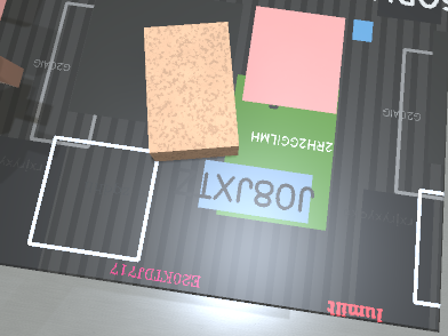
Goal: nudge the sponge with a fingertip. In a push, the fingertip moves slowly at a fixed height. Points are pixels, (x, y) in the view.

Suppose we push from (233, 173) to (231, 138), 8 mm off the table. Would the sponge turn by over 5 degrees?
Yes.
